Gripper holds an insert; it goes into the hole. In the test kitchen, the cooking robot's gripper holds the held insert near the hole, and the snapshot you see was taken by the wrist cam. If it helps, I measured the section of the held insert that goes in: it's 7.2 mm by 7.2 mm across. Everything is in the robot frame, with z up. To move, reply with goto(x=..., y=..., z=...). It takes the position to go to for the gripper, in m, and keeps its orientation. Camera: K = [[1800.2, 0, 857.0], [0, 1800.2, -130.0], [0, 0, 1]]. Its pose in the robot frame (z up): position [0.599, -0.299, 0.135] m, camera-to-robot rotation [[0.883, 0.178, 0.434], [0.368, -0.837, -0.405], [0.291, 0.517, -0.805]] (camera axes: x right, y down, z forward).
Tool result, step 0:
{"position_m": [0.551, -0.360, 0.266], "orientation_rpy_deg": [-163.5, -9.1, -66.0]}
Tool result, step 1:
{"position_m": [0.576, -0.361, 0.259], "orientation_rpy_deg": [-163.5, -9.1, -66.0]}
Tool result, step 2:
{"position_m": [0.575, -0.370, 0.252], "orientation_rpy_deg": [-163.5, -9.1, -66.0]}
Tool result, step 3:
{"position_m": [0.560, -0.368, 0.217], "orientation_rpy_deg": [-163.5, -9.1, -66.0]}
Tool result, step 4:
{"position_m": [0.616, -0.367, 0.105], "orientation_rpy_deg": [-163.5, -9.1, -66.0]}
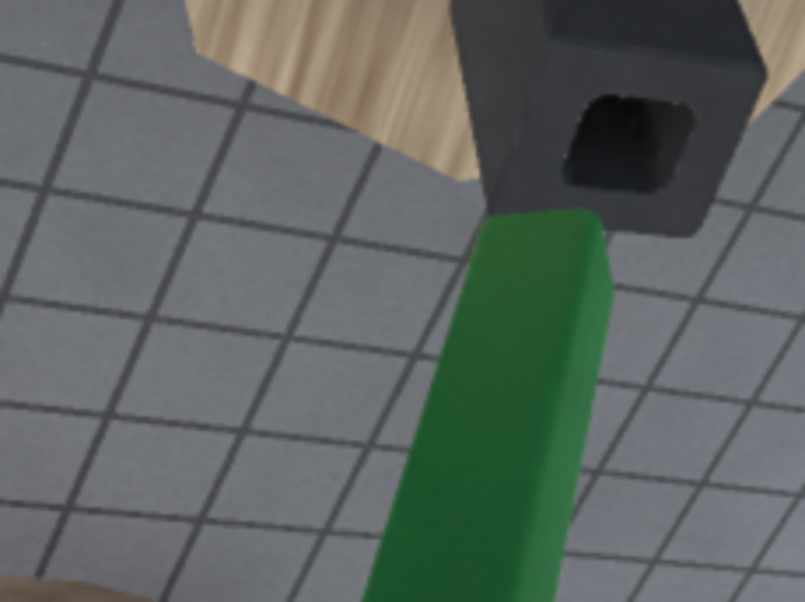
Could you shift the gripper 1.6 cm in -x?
goto(x=0.600, y=-0.367, z=0.105)
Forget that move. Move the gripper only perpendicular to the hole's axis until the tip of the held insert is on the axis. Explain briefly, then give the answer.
Now at [0.616, -0.367, 0.105]
Move by [0.008, 0.000, 0.000]
x: 0.616 + 0.008 = 0.624
y: -0.367 + 0.000 = -0.367
z: 0.105 + 0.000 = 0.105
Answer: goto(x=0.624, y=-0.367, z=0.105)
